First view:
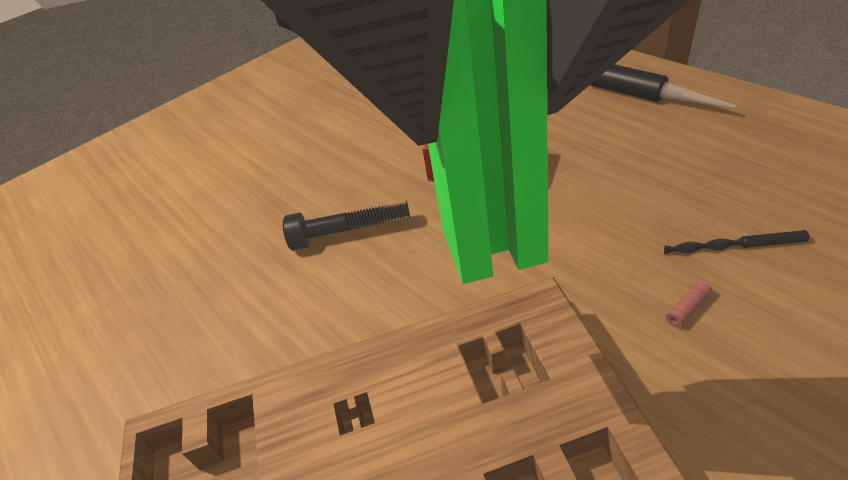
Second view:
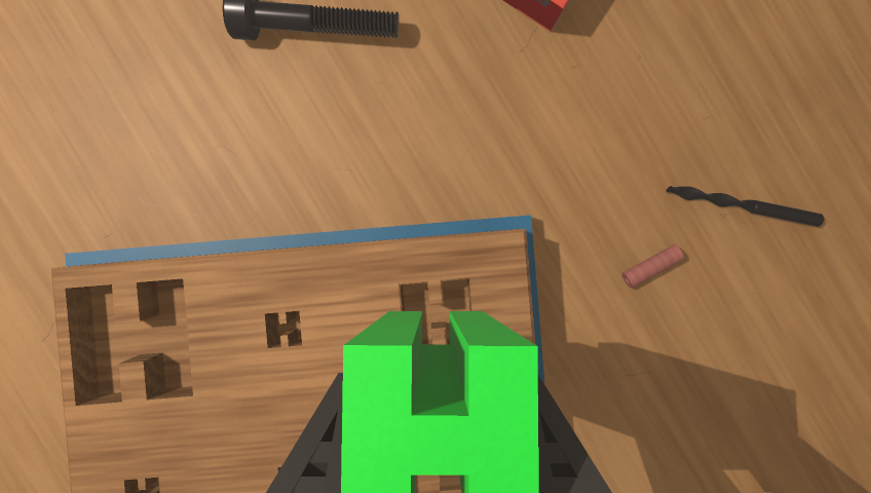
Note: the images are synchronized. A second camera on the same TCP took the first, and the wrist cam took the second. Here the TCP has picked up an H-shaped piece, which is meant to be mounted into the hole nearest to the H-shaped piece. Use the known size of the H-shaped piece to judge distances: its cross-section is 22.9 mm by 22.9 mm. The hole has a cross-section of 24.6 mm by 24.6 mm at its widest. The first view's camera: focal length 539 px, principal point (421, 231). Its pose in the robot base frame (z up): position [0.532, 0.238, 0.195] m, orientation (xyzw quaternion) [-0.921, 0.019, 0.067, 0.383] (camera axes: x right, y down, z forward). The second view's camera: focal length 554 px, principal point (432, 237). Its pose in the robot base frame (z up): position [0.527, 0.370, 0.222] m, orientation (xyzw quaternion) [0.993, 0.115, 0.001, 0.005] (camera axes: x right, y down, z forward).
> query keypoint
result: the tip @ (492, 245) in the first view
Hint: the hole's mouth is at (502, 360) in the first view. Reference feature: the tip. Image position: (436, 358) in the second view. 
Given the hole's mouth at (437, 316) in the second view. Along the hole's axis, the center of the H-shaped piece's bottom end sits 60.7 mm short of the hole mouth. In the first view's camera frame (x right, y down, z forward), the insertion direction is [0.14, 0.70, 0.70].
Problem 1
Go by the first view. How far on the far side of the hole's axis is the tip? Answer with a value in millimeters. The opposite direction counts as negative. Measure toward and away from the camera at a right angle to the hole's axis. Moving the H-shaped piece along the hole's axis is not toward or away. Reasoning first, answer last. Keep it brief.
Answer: Tip at (492, 245), hole at (502, 360)
Gap along the axis ≈ 60.7 mm
Pushed straight in, it lands at (500, 363)
Its miss has a component of 2.9 px nearer to the camera
Scale that way ≈ 2.5 px/mm
Offset = 2.9 / 2.5 = 1.2 mm
=> -1.2

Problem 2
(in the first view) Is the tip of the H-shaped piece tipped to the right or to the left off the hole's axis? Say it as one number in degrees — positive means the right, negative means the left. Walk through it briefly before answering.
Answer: Tip at (492, 245)
50 mm back along its center line: (476, 72)
If it were straight, that would be at (481, 80)
The difference has a component of 5.3 px to the left
At about 4.77 px/mm, that's 5.3 / 4.77 = 1.1 mm
Its back end leans asin(1.1 / 50) = 1° that way, so its tip points to the right
=> +1

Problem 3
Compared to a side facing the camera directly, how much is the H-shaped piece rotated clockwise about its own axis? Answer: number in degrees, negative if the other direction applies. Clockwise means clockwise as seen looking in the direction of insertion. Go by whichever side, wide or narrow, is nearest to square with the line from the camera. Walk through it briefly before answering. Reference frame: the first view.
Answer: Across its tip, its midline runs from (452, 255) to (533, 235)
Square to the camera, that would run from (451, 249) to (535, 241)
So it's rolled about 13° anticlockwise
=> -13

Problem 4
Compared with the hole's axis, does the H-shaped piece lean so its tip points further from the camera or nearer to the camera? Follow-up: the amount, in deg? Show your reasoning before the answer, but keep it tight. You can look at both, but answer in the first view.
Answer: Tip at (492, 245)
50 mm back along its center line: (476, 72)
If it were straight, that would be at (481, 80)
The difference has a component of 9.7 px further from the camera
At about 2.39 px/mm, that's 9.7 / 2.39 = 4.1 mm
Its back end leans asin(4.1 / 50) = 5° that way, so its tip points nearer to the camera
=> 5° nearer

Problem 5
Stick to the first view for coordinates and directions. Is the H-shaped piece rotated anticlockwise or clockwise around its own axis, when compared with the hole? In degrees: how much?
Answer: 5° clockwise
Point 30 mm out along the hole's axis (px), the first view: (499, 309)
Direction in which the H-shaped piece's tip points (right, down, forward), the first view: [0.16, 0.76, 0.63]
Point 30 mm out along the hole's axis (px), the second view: (438, 332)
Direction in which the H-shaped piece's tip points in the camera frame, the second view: [0.00, 0.07, 1.00]
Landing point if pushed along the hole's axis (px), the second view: (434, 319)

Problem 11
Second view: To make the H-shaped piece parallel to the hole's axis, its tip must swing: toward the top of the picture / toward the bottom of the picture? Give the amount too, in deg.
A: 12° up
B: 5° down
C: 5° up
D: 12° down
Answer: C

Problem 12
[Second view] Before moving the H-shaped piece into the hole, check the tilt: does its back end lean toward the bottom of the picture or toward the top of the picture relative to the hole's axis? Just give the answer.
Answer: Up
